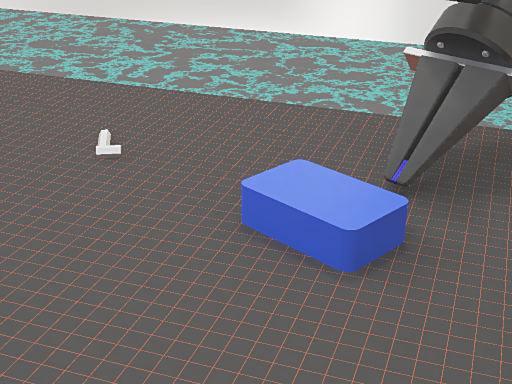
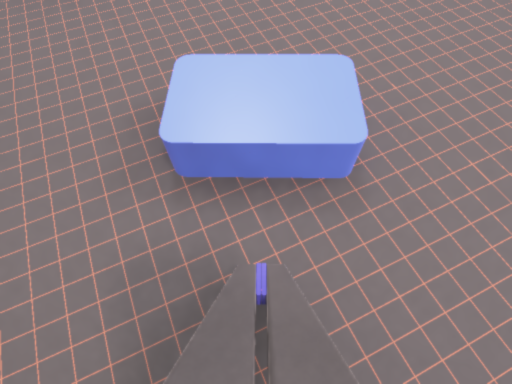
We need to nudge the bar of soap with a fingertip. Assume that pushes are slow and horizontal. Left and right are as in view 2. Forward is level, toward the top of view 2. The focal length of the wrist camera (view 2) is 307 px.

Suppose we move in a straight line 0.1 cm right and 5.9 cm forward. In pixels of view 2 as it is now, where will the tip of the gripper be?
(261, 146)

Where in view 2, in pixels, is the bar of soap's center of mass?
(262, 114)

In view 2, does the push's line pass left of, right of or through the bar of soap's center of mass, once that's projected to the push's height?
Through it

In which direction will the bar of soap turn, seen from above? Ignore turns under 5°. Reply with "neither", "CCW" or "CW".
neither

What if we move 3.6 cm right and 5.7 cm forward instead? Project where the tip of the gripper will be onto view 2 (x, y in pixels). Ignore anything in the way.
(336, 148)
